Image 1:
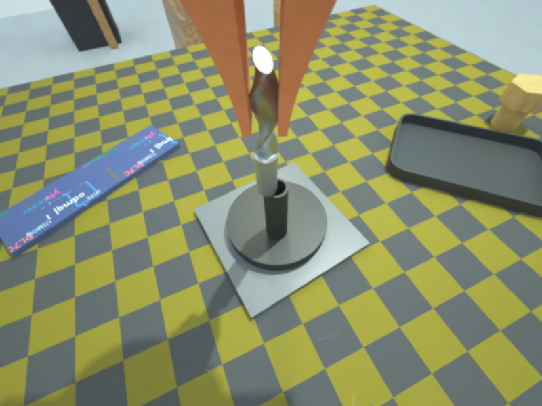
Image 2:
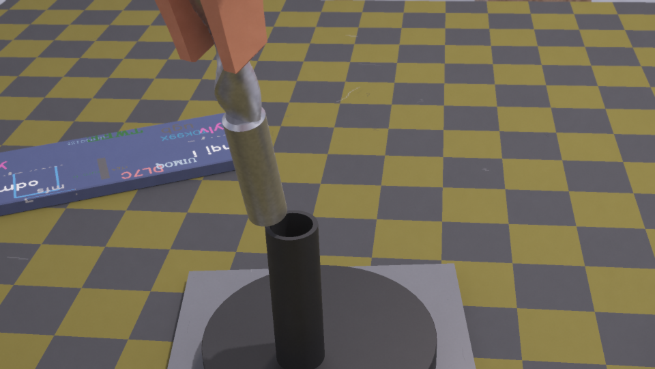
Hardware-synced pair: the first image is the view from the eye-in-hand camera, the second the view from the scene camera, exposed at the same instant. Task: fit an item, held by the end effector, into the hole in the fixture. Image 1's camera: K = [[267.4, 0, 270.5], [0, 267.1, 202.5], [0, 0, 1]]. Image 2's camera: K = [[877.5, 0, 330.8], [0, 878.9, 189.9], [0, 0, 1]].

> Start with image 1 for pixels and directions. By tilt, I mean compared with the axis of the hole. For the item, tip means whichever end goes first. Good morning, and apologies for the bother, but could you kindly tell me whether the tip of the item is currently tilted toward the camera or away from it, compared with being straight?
Away
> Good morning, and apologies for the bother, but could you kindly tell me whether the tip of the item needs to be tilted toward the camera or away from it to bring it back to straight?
Toward
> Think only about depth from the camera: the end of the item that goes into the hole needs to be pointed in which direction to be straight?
Toward the camera
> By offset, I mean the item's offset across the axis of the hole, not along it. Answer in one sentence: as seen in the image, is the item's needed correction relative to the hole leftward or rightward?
Its needed correction is rightward.
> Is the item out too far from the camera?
No
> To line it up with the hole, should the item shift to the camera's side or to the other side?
the other side
